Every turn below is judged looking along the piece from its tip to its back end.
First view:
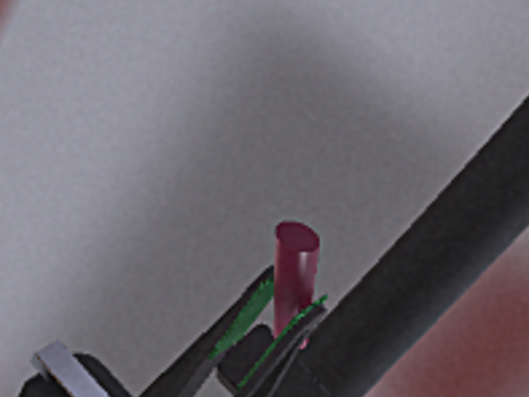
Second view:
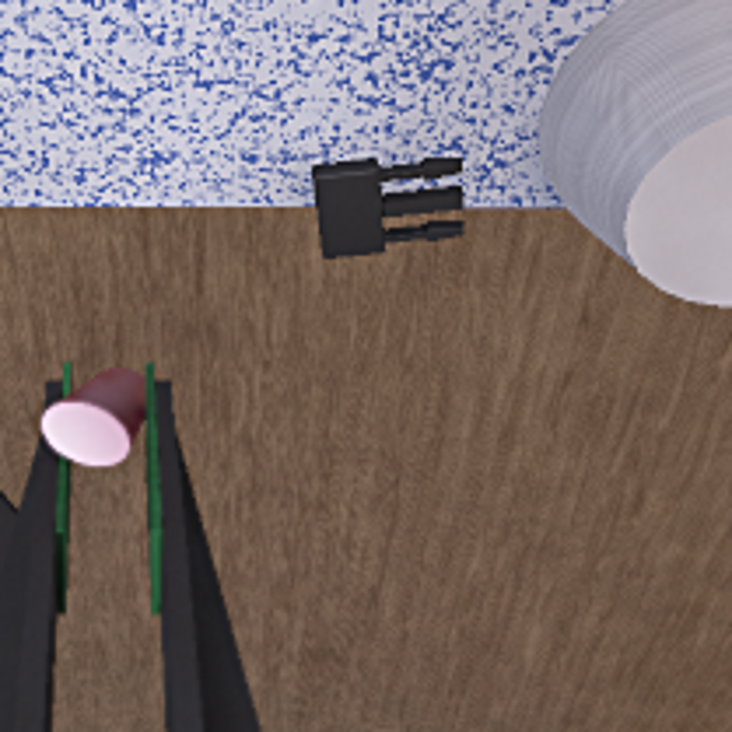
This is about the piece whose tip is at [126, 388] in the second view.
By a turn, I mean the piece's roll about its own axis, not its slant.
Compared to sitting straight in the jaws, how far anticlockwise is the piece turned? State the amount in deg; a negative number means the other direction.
22

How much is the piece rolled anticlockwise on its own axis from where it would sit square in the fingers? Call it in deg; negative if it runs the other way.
22

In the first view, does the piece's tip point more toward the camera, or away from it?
Toward
